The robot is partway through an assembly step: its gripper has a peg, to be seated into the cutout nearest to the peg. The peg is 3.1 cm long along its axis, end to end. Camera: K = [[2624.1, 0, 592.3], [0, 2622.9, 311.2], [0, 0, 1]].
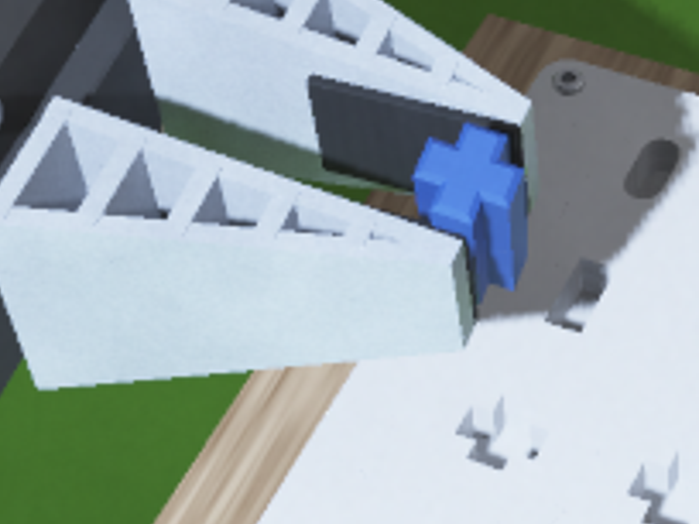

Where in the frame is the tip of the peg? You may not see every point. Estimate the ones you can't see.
x=477, y=260
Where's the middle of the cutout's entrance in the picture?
x=502, y=432
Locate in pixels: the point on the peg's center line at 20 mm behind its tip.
x=472, y=204
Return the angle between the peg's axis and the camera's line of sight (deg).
21
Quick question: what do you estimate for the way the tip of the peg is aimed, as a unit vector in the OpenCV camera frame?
[-0.01, 0.33, 0.94]
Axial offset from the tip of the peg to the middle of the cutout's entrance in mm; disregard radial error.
39 mm
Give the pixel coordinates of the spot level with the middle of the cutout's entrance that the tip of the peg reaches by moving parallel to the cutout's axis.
x=494, y=435
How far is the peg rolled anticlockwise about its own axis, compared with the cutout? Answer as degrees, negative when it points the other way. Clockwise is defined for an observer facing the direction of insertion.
+4
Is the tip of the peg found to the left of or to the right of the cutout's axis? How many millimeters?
1 mm left
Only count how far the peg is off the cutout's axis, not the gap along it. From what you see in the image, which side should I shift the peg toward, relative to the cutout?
The right
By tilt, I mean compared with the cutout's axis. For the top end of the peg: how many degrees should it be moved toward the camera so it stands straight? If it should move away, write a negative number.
-20°
